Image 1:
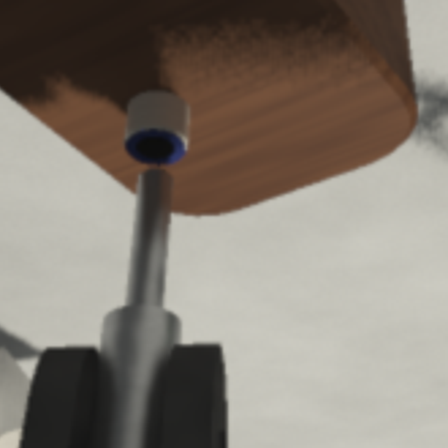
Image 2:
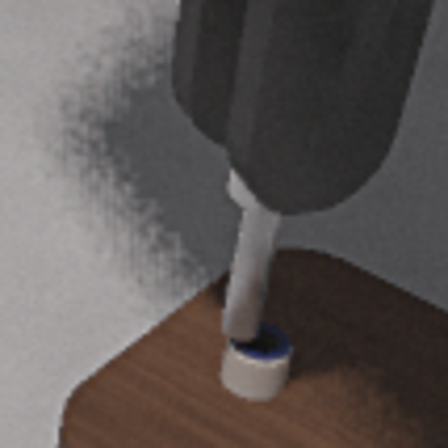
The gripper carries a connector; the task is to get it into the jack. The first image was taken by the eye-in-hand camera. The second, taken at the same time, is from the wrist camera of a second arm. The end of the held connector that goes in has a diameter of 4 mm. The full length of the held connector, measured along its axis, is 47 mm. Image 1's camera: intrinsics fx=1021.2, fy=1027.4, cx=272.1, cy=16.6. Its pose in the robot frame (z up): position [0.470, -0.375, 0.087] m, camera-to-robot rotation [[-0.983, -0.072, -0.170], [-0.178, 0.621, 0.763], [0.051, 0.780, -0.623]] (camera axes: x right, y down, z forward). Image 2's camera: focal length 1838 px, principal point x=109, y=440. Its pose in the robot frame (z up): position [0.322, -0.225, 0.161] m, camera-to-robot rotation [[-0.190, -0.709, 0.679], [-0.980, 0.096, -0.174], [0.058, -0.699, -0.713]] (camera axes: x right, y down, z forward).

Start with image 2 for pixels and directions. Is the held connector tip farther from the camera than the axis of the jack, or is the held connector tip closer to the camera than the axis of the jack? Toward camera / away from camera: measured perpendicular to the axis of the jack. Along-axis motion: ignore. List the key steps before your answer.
Image 2: tip at x=238, y=333, jack at x=260, y=341
Image 1: tip at x=156, y=174, jack at x=155, y=147
Let g be the gap along the axis, d the offset away from image 2's camera, and s the offset to the right in image 2
s ≈ -2.5 mm
In image 2 it looks 0.4 mm out along the axis: 0.8 g + 0.6 d = 0.4
In image 1 it looks 0.4 mm across the axis (right is positive): -0.91 d + 0.41 s = 0.4
Solving: g = 1.7 mm, d = -1.6 mm
Answer: Closer

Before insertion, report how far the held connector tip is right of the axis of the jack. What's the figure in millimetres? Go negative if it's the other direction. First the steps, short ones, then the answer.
Tip at x=238, y=333, jack at x=260, y=341
Gap along the axis ≈ 1.6 mm
Pushed straight in, it lands at x=236, y=345
Its miss has a component of 22.9 px left
Scale that way ≈ 9.22 px/mm
Offset = 22.9 / 9.22 = 2.5 mm
Answer: -2.5

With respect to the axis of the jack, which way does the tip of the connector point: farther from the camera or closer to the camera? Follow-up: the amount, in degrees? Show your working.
If it were straight, the connector would be seen about 53° from end-on
It's seen about 53° from end-on
Its back end leans 53 - 53 = 0°
Answer: 0°
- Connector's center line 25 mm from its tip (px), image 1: x=136, y=392
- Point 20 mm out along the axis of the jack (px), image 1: x=139, y=313
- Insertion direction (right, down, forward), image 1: [0.00, -0.73, 0.69]
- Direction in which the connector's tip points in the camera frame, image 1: [0.00, -0.73, 0.69]
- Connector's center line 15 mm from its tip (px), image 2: x=262, y=217
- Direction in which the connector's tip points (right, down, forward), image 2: [-0.12, 0.75, 0.65]
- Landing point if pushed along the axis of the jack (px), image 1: x=157, y=162

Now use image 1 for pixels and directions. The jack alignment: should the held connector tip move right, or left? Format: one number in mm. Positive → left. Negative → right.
+0.4
